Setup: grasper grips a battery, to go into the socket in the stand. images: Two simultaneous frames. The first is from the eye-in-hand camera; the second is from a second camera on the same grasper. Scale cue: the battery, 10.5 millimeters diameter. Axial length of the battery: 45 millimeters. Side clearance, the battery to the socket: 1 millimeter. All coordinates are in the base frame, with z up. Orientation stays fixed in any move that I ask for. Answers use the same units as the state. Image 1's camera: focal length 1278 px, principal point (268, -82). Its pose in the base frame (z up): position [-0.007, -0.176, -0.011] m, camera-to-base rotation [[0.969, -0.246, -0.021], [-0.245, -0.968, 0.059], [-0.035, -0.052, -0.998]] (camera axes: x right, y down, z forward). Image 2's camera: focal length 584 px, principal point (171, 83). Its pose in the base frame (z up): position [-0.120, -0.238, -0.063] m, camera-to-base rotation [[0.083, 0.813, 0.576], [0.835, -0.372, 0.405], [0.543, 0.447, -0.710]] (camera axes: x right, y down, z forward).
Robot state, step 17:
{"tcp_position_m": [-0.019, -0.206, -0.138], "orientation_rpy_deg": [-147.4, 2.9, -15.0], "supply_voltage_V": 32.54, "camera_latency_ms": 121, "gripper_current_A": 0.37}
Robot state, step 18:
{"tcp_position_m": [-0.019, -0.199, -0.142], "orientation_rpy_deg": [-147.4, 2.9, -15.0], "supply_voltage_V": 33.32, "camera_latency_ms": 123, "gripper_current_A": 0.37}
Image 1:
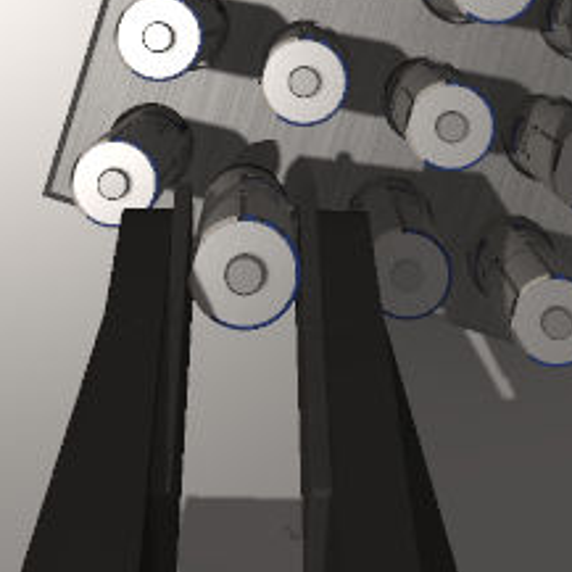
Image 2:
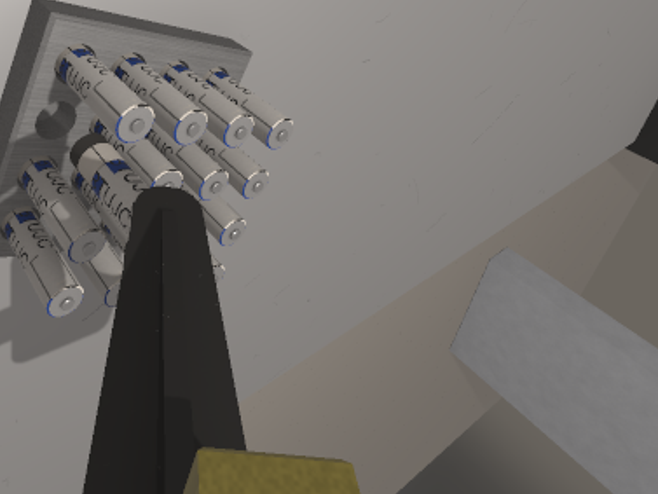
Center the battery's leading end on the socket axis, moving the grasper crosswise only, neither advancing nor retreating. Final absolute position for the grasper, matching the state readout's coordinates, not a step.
[-0.017, -0.200, -0.142]

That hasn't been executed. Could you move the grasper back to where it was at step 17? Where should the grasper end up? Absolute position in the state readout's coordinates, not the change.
[-0.019, -0.206, -0.138]
